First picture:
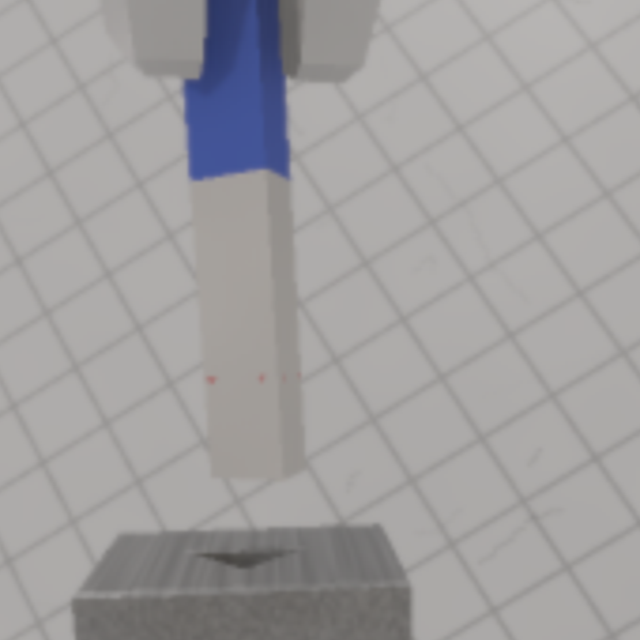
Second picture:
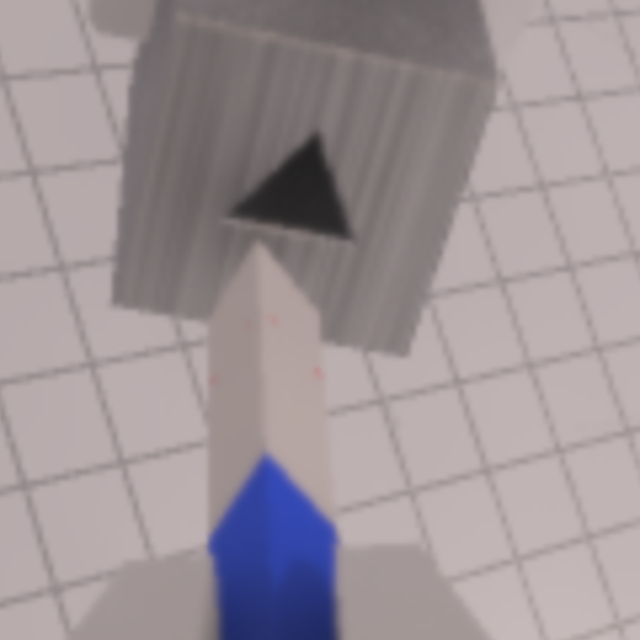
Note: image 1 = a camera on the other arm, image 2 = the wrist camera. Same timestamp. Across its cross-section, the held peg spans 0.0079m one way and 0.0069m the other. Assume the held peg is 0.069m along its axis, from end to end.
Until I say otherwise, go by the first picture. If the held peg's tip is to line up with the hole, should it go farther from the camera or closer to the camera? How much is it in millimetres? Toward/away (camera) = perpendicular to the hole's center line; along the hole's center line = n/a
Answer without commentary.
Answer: Closer, 4.7 mm
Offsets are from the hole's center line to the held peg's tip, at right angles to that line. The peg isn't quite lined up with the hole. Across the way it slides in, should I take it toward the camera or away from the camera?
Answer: toward
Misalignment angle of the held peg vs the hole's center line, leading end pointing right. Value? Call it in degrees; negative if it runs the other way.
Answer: +0.9
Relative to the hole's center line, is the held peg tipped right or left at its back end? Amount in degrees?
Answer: Left, 0.9°
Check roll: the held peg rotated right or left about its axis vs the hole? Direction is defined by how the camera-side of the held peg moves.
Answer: Right
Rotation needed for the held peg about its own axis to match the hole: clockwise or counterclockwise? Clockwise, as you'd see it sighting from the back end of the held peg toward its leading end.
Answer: Clockwise
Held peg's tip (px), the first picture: (266, 476)
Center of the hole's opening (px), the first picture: (246, 553)
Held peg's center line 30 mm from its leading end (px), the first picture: (241, 57)
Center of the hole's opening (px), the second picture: (298, 200)
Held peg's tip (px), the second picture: (261, 291)
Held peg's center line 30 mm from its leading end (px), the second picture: (274, 602)
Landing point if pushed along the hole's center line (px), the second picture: (260, 250)
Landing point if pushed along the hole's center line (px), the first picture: (269, 542)
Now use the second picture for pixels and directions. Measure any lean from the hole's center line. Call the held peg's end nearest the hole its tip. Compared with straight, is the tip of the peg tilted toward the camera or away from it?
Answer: The tip is tilted 1.6° toward the camera.
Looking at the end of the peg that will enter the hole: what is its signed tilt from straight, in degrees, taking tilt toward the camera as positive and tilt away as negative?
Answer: 1.6°
